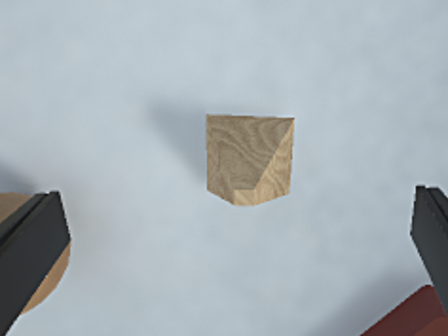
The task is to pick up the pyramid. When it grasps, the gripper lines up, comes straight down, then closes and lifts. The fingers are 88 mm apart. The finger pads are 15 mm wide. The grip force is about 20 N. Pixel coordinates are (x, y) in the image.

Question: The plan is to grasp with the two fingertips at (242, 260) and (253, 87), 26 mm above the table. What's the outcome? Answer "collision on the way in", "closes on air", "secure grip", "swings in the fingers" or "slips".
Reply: secure grip
